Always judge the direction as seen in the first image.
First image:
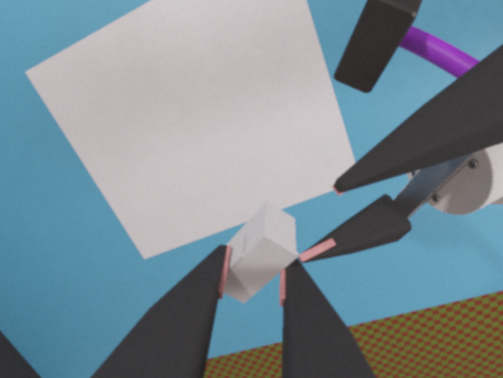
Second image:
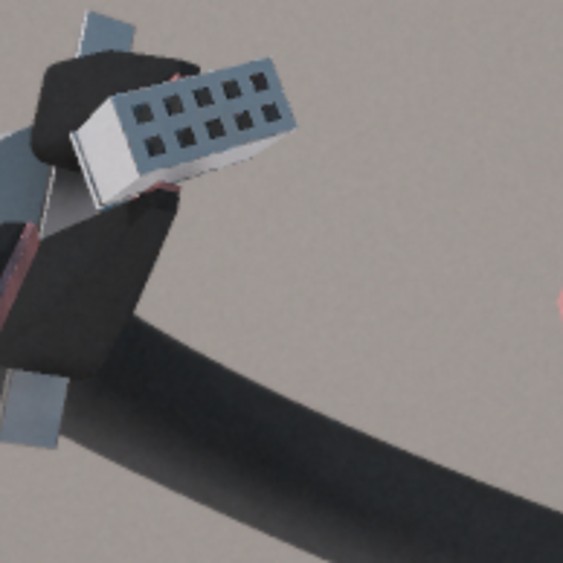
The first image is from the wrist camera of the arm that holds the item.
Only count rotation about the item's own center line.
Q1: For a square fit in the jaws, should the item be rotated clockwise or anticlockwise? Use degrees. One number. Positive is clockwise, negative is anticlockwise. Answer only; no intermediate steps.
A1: -31
